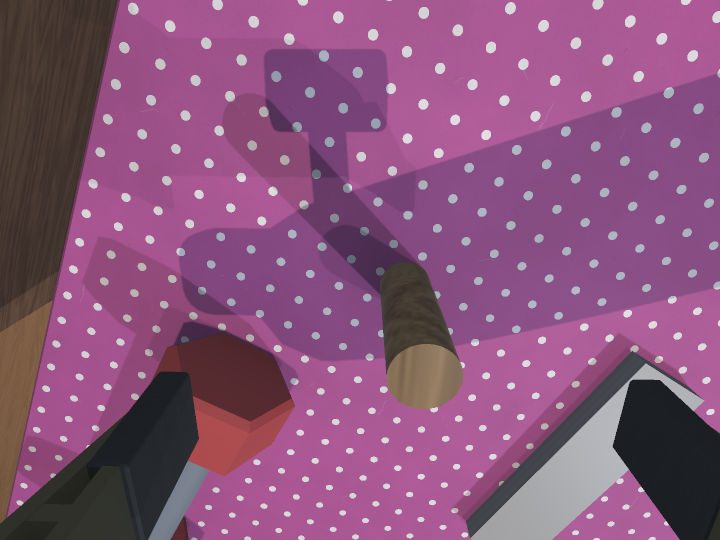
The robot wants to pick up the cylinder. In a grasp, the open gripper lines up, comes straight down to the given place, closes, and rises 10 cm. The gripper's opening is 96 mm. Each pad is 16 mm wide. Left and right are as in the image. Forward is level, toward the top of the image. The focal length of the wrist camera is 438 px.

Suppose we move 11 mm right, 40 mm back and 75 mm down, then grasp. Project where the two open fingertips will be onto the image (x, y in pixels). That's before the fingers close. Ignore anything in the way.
[300, 371] and [529, 374]

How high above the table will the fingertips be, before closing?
45 mm

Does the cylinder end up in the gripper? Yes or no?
No
